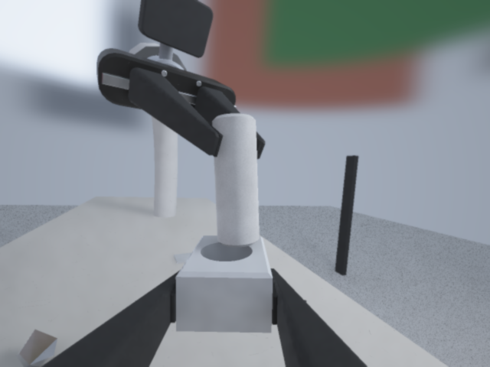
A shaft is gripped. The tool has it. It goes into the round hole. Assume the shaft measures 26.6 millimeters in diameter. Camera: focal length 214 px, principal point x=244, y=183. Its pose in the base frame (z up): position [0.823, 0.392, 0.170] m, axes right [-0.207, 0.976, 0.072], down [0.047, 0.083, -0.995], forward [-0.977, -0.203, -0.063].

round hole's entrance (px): x=226, y=250
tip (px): x=238, y=240
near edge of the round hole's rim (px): x=225, y=261
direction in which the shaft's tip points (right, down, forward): [0.03, 1.00, 0.07]
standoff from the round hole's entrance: 1.7 mm
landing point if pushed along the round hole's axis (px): x=238, y=243

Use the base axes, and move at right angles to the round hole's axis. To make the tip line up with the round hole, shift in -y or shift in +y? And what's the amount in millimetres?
3.8 mm -y

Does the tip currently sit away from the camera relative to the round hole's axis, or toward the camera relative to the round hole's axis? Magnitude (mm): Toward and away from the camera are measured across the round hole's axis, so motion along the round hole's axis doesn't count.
11.7 mm away

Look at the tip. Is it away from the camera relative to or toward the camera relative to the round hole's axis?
away

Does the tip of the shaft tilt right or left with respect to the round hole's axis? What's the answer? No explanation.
right

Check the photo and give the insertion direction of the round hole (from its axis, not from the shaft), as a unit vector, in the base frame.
[-0.01, 0.06, -1.00]

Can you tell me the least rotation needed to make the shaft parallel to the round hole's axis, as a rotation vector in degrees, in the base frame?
[-3, -1, 0]

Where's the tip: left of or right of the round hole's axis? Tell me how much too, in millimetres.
7.1 mm right

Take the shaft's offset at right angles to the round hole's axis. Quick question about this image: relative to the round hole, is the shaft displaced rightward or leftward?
It's displaced rightward.
